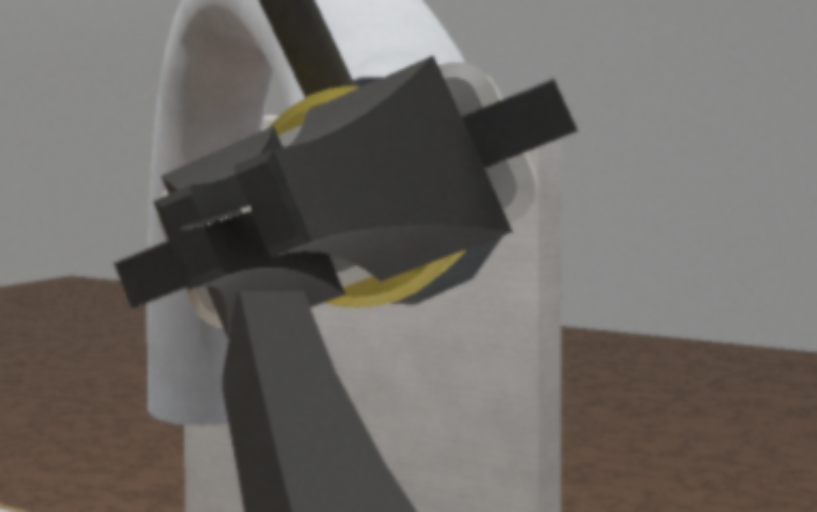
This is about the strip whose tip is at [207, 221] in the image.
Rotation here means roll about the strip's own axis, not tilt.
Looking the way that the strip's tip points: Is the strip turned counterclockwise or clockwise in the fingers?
Counterclockwise
